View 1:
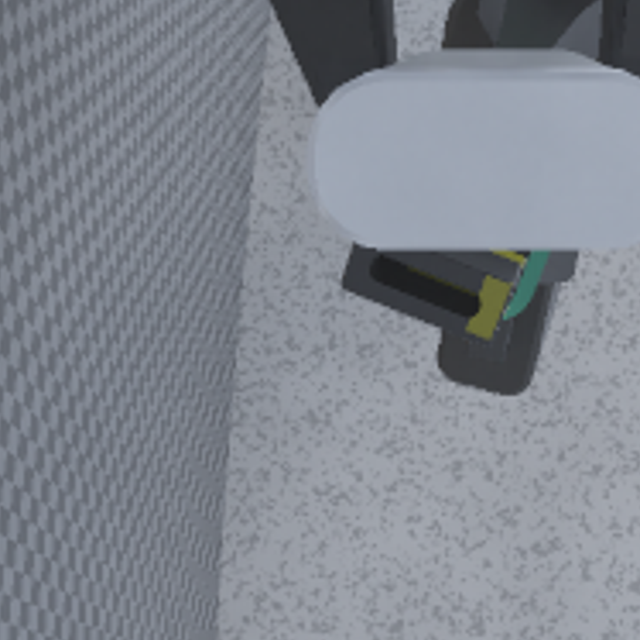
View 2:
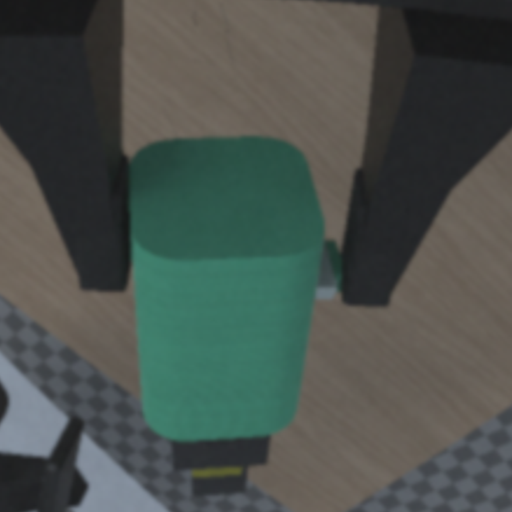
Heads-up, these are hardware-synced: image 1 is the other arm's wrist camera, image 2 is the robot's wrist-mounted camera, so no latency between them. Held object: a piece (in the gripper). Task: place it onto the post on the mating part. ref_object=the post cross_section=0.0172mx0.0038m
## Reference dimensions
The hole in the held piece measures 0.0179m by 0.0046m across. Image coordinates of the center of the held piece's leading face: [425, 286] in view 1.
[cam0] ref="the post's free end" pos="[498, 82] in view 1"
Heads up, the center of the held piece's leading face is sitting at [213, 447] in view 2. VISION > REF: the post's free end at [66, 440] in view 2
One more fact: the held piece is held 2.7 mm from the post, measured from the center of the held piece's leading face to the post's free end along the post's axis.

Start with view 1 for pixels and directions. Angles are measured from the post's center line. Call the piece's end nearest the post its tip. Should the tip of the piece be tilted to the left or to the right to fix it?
The tip should be tilted to the right.
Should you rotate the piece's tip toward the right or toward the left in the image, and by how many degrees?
Toward the right, 10°
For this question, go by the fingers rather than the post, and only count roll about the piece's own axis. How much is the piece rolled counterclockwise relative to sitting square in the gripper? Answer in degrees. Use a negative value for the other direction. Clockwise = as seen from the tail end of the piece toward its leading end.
8
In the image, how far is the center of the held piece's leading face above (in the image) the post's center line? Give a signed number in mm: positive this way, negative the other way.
-31
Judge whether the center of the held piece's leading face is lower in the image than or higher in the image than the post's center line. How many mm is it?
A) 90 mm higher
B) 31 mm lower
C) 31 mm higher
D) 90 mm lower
B
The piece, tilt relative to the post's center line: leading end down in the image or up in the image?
Down
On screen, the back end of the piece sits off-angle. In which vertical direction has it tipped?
Up
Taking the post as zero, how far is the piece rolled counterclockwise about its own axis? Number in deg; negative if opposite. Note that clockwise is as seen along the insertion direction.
20
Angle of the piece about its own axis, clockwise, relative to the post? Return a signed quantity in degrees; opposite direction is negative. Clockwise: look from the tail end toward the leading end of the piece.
-20
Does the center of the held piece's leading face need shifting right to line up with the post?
Yes
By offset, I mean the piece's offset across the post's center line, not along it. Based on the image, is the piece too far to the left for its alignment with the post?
Yes
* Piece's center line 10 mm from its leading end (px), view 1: [439, 261]
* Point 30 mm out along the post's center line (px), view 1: [498, 73]
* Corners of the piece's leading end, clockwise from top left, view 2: [183, 404], [234, 401], [246, 493], [191, 497]
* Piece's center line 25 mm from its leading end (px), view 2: [216, 376]
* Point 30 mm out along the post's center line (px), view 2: [86, 339]
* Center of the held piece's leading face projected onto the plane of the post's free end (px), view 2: [210, 455]
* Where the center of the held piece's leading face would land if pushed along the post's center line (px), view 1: [424, 290]
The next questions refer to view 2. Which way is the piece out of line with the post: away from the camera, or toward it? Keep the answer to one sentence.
It is out of line away from the camera.
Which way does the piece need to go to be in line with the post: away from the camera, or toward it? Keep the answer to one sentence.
It needs to go toward the camera.
